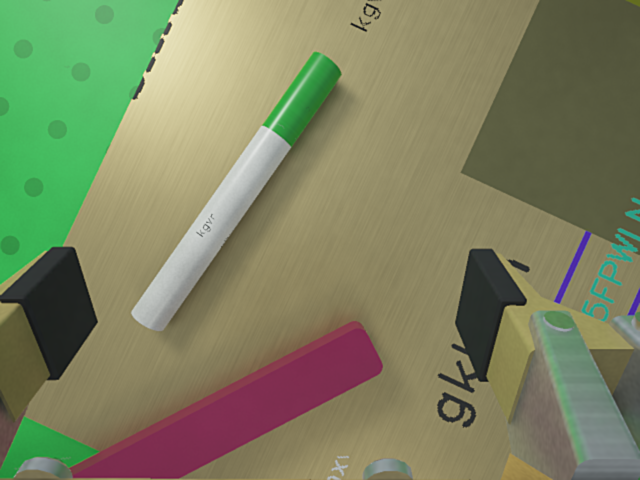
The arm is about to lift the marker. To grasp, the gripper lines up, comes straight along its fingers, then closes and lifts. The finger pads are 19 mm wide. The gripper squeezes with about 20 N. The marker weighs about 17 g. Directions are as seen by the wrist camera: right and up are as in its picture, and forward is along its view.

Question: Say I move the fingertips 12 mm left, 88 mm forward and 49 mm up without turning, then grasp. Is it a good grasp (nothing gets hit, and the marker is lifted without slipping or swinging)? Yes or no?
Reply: No
